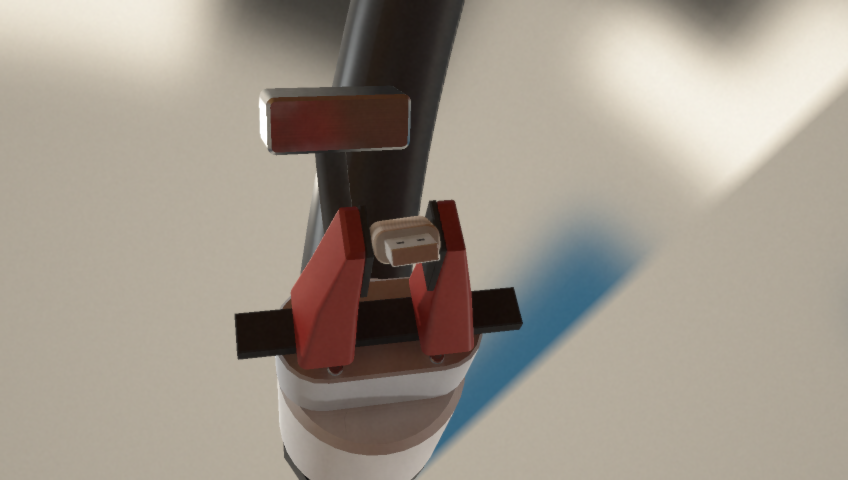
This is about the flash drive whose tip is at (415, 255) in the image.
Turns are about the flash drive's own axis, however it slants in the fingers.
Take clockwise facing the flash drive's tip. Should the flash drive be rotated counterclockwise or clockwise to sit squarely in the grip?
clockwise

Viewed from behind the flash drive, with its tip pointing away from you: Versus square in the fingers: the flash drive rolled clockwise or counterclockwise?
clockwise

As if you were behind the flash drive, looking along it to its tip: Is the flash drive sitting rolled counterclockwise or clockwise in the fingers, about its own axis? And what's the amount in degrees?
clockwise, 4.2 degrees
